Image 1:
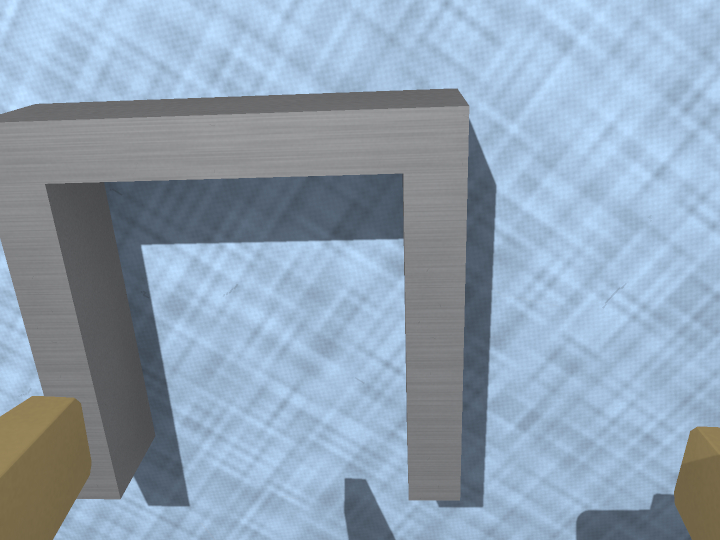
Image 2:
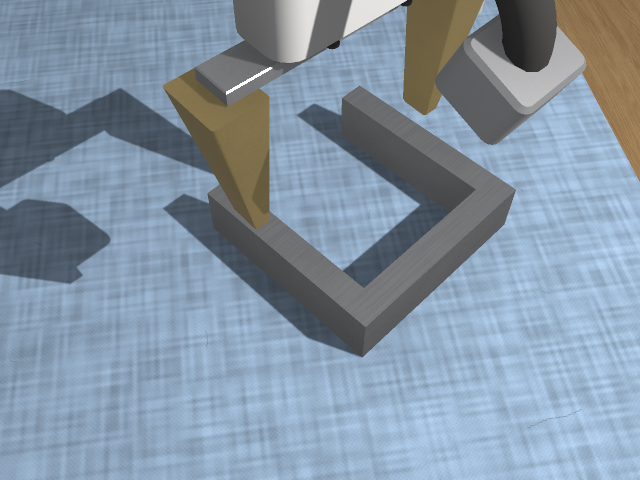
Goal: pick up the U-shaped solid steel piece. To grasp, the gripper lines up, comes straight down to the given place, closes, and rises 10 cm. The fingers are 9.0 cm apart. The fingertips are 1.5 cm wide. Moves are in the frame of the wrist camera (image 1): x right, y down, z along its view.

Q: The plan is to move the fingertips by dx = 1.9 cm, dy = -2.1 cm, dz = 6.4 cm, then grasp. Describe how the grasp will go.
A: The fingers miss it, and close on air.

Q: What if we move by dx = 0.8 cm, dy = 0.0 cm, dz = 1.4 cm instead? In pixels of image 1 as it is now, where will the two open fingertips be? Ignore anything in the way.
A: [164, 413] and [686, 437]
